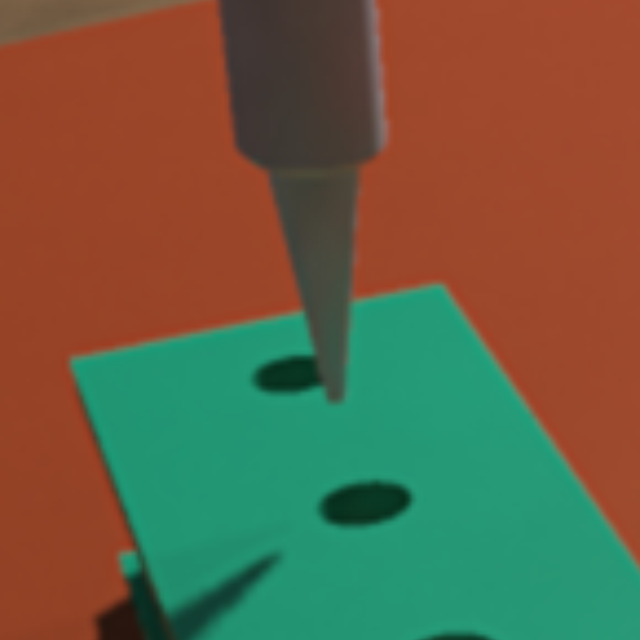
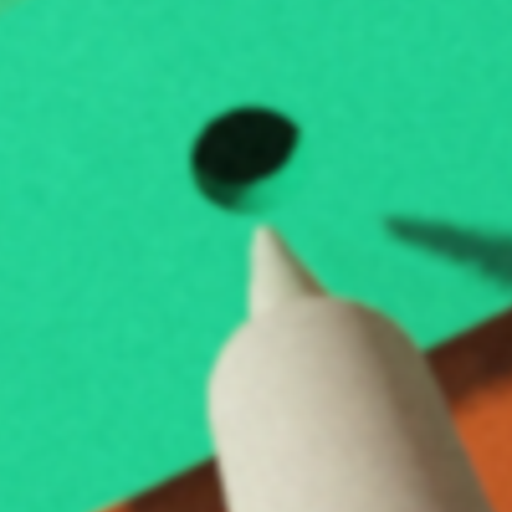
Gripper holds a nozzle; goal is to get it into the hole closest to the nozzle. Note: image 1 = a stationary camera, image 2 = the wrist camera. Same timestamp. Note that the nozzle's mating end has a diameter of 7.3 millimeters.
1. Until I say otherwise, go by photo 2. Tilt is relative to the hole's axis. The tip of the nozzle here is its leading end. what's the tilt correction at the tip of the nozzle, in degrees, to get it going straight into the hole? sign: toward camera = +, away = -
+5°
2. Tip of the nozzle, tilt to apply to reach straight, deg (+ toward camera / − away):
5°
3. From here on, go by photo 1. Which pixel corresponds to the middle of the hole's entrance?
(364, 503)
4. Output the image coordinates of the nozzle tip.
(335, 399)
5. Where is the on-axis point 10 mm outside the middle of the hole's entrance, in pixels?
(343, 391)
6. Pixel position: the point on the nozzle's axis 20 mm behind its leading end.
(312, 157)
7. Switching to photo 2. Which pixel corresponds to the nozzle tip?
(267, 237)
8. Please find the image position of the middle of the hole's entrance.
(249, 160)
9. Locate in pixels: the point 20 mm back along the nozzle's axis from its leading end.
(316, 387)
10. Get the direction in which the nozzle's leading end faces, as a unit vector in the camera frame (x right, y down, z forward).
[0.05, -0.25, 0.97]
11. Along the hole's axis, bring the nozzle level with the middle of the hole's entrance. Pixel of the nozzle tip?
(248, 171)
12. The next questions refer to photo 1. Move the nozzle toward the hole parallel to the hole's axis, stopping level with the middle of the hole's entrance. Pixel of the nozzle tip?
(355, 503)
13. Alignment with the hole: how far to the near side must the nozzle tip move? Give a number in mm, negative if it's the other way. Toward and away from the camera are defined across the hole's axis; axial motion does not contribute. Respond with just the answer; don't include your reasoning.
0.3
